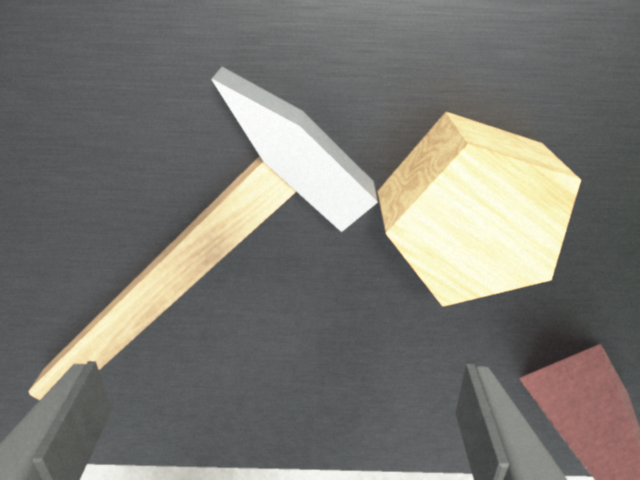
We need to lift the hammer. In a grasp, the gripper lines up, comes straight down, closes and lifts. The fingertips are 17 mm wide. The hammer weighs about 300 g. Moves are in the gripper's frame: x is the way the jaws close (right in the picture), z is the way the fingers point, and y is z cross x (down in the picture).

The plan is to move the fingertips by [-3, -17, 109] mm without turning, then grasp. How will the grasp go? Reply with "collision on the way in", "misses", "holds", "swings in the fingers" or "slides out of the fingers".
misses

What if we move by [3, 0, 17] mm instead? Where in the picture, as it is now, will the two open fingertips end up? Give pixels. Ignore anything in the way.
[140, 334] and [454, 337]
